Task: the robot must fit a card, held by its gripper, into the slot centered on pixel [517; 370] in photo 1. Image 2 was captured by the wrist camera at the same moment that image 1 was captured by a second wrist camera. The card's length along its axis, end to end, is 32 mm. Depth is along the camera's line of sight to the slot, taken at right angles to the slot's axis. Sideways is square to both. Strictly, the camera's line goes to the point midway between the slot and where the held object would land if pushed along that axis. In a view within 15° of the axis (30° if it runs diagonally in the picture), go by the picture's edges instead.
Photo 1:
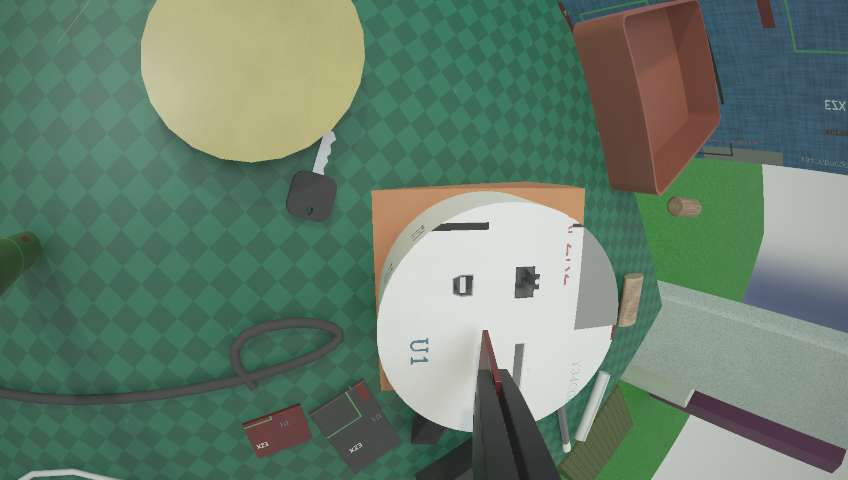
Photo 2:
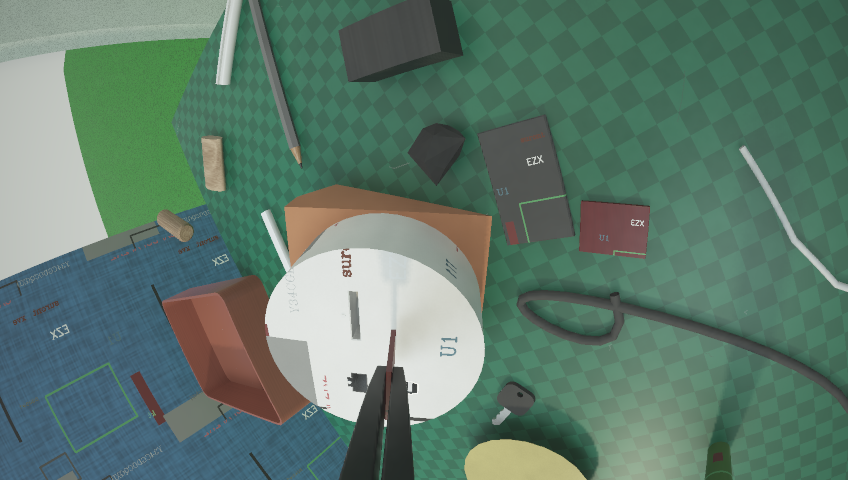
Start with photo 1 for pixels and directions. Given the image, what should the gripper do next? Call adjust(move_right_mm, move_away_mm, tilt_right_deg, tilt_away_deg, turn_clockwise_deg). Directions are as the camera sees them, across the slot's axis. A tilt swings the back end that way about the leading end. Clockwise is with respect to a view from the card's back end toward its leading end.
adjust(10.0, 20.0, 7, -3, -2)
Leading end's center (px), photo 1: [482, 355]
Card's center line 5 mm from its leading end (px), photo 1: [483, 362]
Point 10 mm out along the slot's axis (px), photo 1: [524, 382]
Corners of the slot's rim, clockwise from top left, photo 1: [515, 344], [524, 343], [519, 394], [510, 395]
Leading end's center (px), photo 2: [392, 352]
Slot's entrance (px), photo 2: [354, 316]
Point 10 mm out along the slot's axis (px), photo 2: [349, 329]
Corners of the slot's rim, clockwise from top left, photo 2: [348, 291], [357, 292], [360, 340], [352, 339]
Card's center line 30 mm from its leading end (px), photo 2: [388, 393]
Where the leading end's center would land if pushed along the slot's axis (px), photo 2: [394, 343]
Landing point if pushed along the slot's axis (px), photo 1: [478, 347]
